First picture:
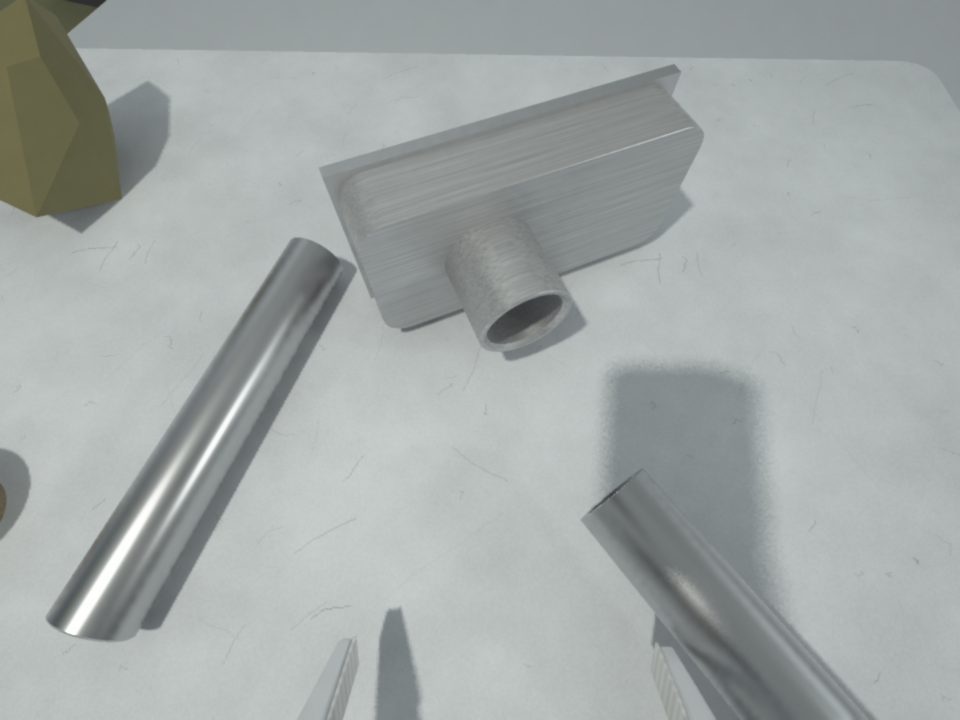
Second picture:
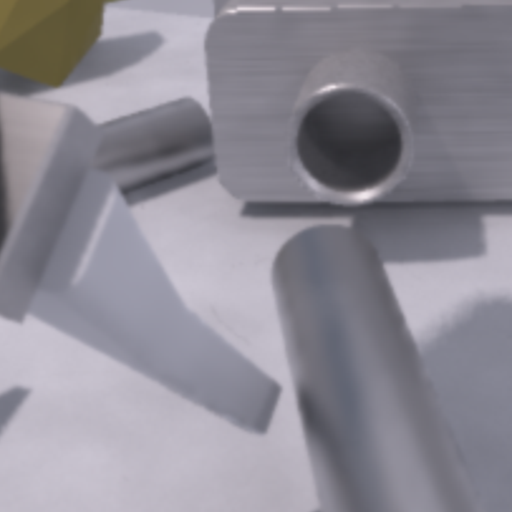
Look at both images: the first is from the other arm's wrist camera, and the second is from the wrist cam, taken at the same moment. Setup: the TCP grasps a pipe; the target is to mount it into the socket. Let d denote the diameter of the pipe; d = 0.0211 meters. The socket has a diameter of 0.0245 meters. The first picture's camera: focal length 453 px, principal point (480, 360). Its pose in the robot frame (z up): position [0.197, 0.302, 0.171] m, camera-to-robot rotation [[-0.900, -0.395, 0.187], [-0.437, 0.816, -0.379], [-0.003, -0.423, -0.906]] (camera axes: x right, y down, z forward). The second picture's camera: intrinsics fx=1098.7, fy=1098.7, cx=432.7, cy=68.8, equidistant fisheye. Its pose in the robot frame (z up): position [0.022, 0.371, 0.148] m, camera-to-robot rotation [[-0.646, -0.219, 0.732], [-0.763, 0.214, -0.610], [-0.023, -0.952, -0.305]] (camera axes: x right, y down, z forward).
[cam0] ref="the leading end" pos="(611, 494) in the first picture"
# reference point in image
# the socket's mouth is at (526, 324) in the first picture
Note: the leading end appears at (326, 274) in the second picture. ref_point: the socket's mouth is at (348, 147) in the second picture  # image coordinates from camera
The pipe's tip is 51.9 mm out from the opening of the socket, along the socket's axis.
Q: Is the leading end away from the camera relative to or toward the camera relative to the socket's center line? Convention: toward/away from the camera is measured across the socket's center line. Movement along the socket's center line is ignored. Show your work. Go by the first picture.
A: The first picture: leading end at (611, 494), socket at (526, 324)
The second picture: leading end at (326, 274), socket at (348, 147)
Let g be the gap along the axis, d the offset away from the first picture's camera, and s the offset to the right in the first picture
s ≈ -1.4 mm
In the first picture it looks 49.3 mm out along the axis: 0.91 g + 0.41 d = 49.3
In the second picture it looks 24.3 mm out along the axis: 0.38 g + 0.77 d - 0.5 s = 24.3
Solving: g = 51.9 mm, d = 5.0 mm
Final answer: away
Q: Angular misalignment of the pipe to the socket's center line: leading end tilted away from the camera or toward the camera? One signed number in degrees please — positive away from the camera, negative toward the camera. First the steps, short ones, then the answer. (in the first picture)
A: If it were straight, the pipe would be seen about 88° from end-on
It's seen about 93° from end-on
Its rear end leans 93 - 88 = 5° away from the camera, so its leading end points toward the camera
Final answer: -5
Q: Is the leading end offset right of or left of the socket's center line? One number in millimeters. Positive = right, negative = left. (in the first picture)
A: -1.4
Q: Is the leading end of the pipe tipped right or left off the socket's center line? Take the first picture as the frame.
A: left
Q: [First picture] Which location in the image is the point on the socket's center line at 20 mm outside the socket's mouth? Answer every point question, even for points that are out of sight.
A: (557, 382)
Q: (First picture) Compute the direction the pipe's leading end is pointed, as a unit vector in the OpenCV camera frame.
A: [-0.60, -0.73, 0.33]
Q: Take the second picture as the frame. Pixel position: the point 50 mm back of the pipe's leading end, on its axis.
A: (375, 429)
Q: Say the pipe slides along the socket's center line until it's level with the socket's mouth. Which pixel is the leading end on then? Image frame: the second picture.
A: (350, 167)
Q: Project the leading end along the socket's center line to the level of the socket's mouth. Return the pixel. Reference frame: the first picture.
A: (525, 332)
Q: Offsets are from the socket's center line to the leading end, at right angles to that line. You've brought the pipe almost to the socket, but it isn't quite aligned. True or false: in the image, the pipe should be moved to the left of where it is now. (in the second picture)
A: True
